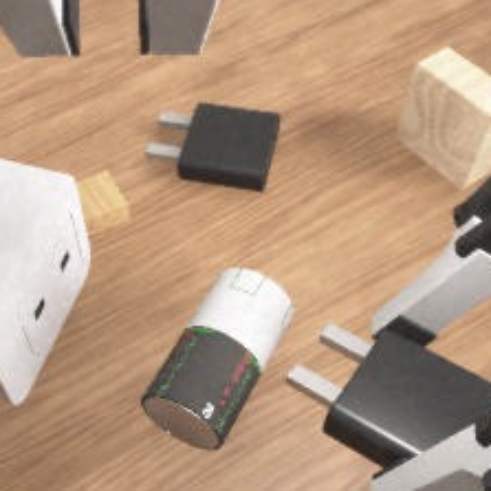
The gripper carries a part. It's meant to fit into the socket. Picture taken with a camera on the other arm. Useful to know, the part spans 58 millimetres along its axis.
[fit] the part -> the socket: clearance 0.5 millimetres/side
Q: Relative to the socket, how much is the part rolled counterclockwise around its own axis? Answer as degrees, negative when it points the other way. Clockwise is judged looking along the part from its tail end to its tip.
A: -9.9
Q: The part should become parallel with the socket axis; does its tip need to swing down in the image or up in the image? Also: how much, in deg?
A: down, 13.8°
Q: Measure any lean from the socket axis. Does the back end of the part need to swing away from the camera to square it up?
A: Yes
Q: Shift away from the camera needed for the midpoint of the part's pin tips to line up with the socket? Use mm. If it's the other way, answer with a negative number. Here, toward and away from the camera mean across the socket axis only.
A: 0.9
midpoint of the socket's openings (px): (52, 284)
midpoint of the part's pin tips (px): (307, 351)
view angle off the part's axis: 80.0°
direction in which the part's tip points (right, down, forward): [-0.81, -0.46, 0.35]
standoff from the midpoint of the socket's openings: 92.0 mm
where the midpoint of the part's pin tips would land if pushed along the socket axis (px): (52, 283)
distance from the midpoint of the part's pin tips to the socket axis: 1.0 mm
